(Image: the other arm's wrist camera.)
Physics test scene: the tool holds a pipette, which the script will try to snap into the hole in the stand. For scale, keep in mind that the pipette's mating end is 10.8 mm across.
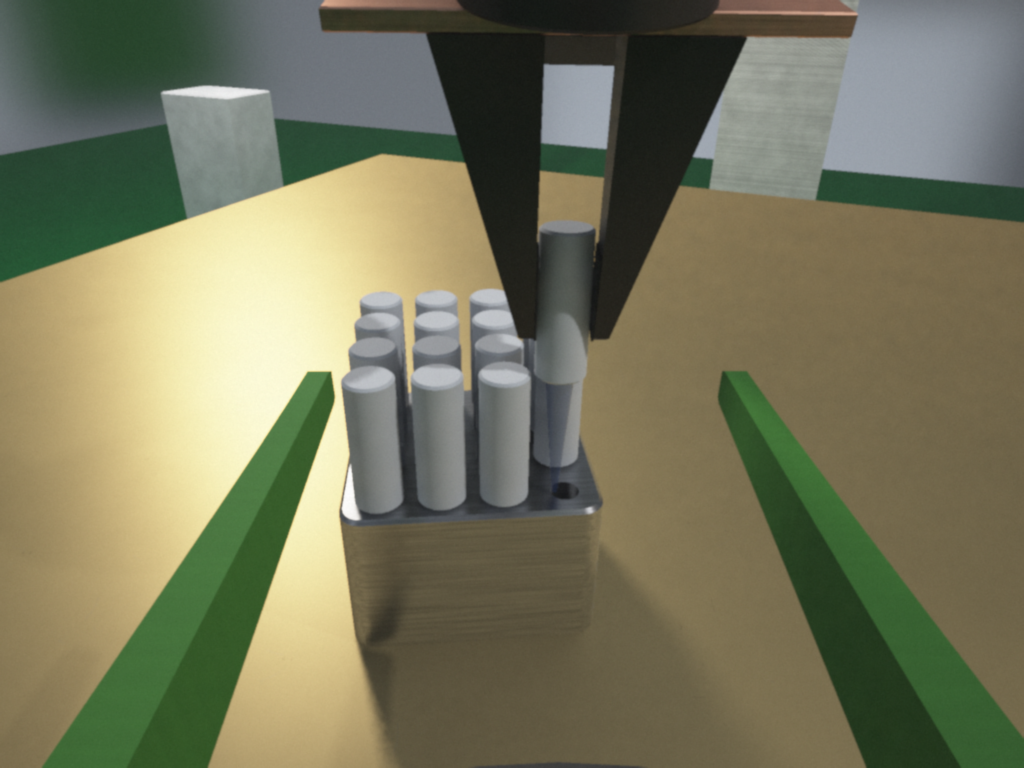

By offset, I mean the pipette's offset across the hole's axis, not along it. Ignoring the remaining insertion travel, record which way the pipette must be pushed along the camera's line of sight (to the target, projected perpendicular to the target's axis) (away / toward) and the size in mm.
Away, 2 mm
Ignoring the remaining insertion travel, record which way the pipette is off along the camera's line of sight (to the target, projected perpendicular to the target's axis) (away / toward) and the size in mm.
Toward, 2 mm
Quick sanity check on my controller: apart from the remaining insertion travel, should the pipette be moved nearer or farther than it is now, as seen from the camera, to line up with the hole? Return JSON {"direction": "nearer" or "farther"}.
{"direction": "farther"}
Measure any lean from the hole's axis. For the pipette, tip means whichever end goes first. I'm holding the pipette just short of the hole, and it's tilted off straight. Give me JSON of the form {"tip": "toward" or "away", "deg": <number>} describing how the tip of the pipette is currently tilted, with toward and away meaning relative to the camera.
{"tip": "toward", "deg": 3}
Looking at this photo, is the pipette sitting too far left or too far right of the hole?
It's sitting too far left.
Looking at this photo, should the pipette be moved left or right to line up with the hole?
It should be moved right.
